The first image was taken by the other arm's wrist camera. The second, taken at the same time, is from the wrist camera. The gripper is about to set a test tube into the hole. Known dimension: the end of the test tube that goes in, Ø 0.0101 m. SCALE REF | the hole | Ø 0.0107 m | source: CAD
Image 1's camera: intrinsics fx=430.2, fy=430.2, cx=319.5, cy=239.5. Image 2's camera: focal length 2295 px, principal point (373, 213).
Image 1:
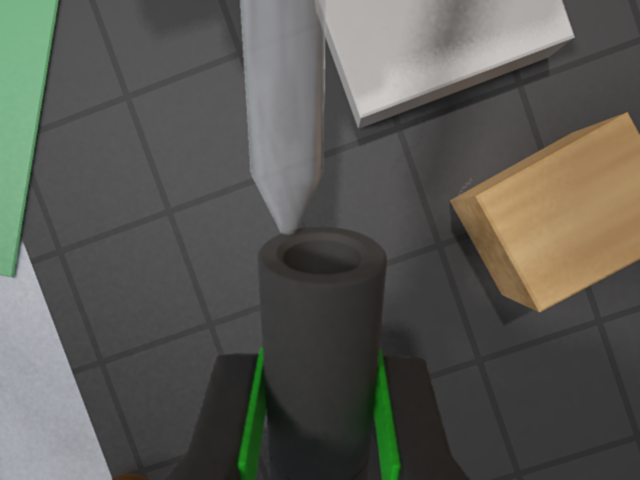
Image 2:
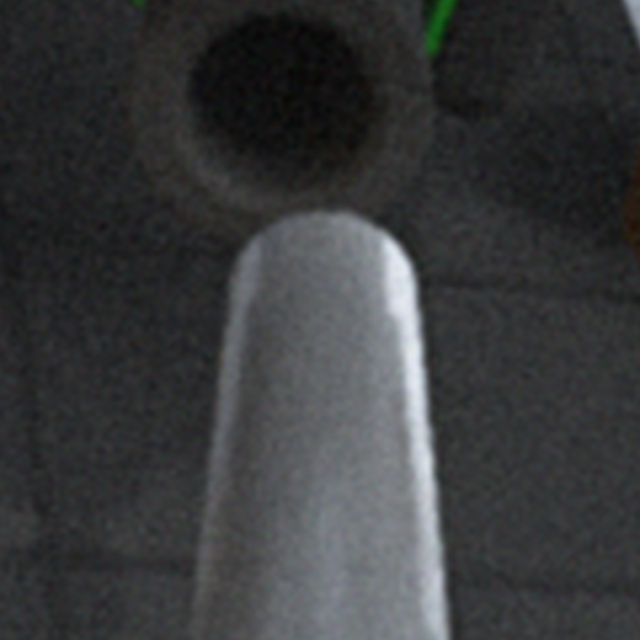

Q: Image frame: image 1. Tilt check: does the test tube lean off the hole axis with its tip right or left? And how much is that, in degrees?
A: 0 degrees
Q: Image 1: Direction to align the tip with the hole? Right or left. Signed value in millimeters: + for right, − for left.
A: 4.7
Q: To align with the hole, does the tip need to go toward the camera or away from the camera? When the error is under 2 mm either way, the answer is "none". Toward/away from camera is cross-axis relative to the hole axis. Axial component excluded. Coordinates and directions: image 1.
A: Toward
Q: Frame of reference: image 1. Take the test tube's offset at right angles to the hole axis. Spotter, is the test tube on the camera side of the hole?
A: No
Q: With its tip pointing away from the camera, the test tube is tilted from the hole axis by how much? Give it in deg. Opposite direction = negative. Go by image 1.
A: 0
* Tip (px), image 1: (288, 230)
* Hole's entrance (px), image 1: (322, 251)
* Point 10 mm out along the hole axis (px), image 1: (323, 180)
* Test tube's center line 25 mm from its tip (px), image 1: (284, 46)
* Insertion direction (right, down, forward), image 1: [-0.01, 0.90, 0.43]
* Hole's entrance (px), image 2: (278, 110)
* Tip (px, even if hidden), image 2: (322, 239)
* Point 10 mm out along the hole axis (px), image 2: (274, 168)
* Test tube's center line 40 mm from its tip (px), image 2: (320, 588)
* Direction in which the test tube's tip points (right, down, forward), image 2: [-0.02, -0.35, 0.94]
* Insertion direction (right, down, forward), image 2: [-0.02, -0.35, 0.94]
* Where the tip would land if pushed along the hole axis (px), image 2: (322, 238)
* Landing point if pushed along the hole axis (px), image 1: (288, 231)
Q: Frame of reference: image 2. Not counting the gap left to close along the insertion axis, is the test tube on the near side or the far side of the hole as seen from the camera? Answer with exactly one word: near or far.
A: far
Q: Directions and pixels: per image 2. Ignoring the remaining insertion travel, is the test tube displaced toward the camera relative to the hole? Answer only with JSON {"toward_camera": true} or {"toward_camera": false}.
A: {"toward_camera": false}
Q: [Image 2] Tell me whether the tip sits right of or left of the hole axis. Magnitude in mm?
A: Right, 2.8 mm
